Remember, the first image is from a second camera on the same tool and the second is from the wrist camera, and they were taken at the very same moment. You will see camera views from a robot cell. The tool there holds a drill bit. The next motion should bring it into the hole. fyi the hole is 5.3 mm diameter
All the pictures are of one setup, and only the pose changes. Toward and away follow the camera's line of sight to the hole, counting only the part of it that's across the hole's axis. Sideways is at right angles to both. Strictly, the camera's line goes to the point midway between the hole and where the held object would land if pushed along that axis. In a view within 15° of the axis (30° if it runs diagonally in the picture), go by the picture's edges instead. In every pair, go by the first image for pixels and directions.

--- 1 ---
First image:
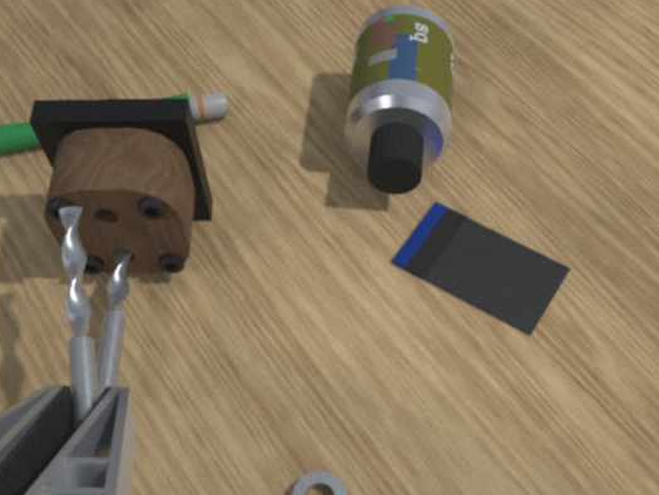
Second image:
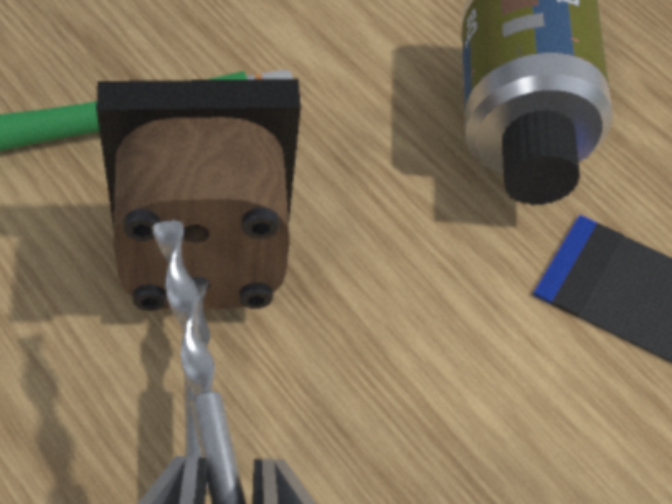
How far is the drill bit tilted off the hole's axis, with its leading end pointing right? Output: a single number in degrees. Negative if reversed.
-12
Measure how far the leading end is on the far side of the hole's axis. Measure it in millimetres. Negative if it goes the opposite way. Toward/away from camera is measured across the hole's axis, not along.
-7.0
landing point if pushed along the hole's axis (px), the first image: (74, 189)

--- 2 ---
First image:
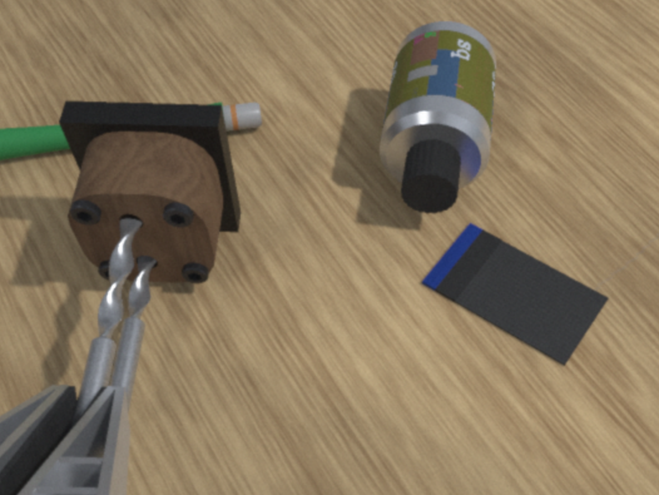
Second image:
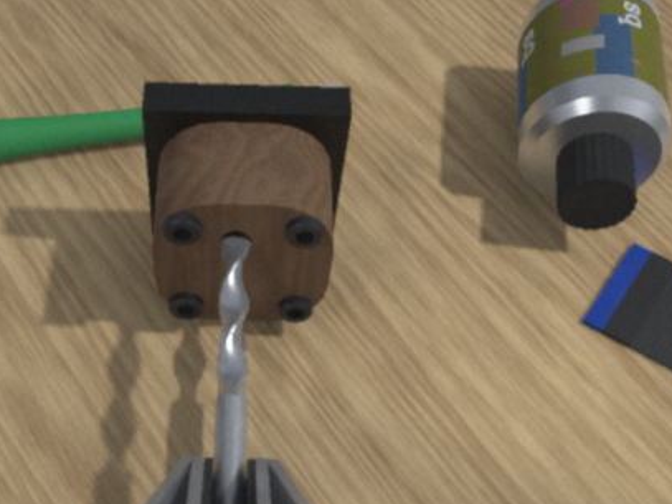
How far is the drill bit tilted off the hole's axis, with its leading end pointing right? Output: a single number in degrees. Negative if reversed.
0
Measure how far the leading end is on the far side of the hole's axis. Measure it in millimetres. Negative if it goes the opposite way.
0.0
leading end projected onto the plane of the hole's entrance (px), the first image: (131, 221)
